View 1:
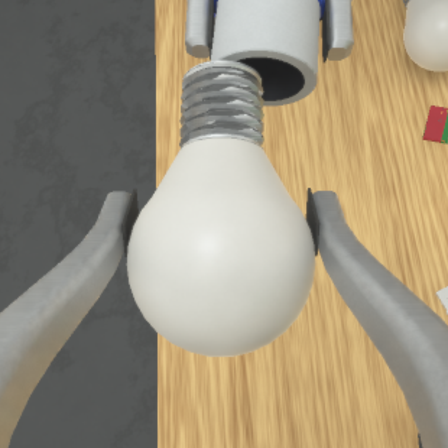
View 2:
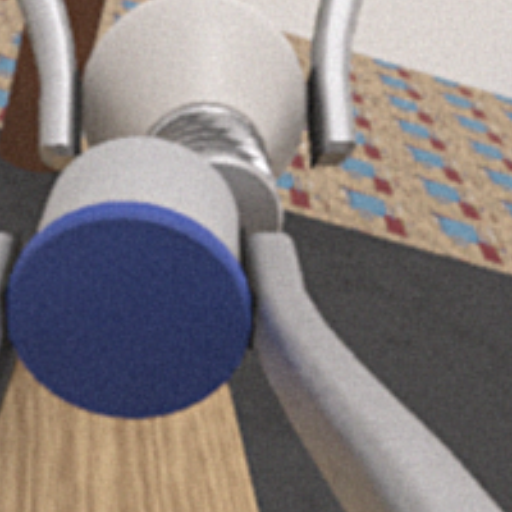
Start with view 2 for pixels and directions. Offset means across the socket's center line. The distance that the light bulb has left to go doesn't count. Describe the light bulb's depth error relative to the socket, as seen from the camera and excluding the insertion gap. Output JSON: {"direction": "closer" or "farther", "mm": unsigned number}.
{"direction": "closer", "mm": 1.1}

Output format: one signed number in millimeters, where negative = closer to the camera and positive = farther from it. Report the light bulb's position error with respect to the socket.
-1.1

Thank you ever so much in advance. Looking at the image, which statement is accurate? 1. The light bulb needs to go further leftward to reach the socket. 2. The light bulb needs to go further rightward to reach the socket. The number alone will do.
1

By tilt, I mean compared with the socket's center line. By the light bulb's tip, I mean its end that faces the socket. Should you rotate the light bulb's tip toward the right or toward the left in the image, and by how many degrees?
Toward the left, 5°
